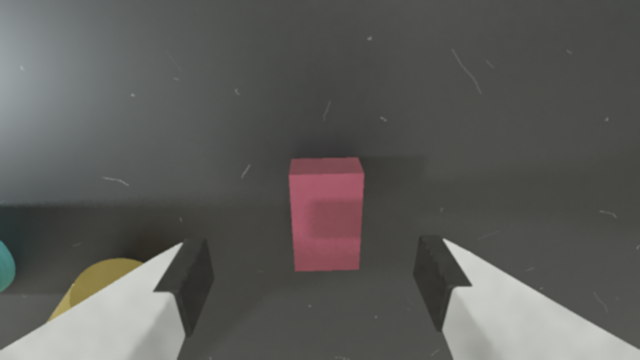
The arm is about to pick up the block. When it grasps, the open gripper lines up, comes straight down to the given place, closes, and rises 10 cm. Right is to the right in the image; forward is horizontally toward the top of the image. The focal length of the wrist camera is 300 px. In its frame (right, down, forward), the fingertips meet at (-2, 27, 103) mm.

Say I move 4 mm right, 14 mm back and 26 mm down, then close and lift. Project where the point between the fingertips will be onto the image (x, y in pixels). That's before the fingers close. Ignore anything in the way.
(323, 242)

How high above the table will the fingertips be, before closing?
13 mm

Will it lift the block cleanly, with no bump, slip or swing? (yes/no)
yes

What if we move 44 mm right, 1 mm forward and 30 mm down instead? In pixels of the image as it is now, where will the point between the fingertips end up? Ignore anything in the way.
(415, 207)

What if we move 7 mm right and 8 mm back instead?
(333, 275)

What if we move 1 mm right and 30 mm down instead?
(315, 211)

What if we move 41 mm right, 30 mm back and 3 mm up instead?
(422, 323)

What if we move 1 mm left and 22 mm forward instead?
(308, 200)

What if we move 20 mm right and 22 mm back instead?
(367, 302)

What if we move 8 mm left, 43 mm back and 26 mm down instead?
(297, 293)

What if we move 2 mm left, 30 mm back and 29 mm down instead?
(309, 267)
